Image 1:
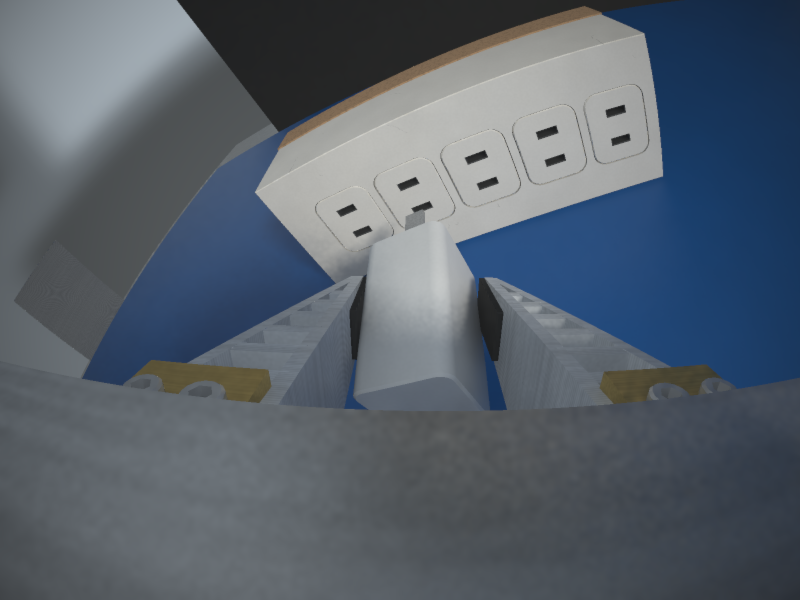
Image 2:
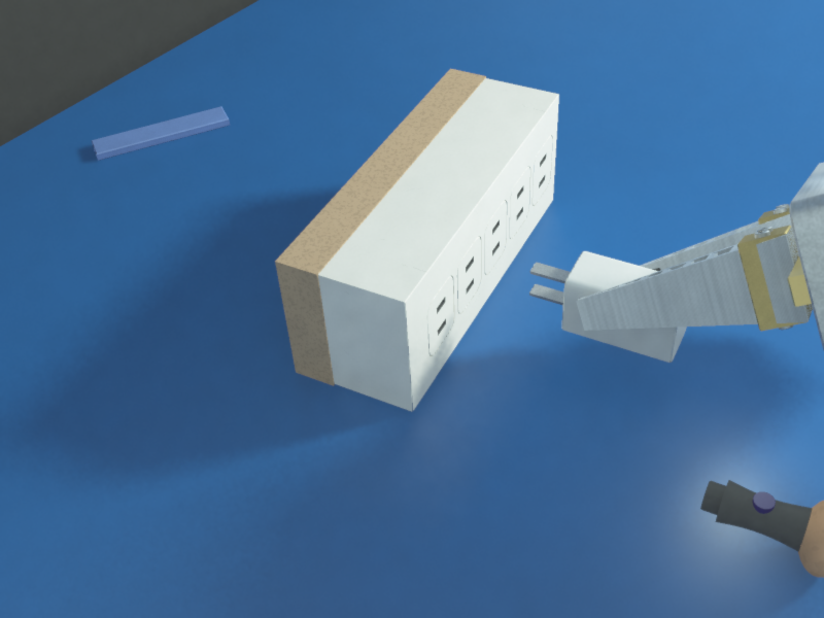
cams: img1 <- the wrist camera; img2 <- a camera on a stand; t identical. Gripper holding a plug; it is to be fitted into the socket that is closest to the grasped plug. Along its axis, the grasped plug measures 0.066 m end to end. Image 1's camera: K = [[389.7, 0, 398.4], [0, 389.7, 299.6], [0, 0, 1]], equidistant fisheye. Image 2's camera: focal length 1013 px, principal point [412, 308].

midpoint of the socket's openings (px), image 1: [415, 196]
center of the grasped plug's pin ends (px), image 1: [423, 227]
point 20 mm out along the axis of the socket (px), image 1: [415, 227]
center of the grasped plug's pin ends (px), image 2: [532, 278]
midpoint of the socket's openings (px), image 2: [469, 275]
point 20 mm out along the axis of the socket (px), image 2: [511, 288]
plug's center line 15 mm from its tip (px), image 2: [565, 288]
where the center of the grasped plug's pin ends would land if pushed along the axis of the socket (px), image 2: [474, 261]
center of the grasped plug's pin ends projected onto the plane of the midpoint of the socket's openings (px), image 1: [422, 184]
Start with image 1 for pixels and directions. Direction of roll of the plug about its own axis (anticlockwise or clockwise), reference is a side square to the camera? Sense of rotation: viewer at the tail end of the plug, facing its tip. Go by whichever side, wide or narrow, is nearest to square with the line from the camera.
anticlockwise
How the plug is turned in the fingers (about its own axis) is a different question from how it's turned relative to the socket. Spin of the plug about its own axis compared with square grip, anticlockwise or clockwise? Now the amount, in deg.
28 deg anticlockwise
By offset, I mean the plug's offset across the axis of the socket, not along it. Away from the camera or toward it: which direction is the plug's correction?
Away from the camera.
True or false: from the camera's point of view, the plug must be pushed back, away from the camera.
True
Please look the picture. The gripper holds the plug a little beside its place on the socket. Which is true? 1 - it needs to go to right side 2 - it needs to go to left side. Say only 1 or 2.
2
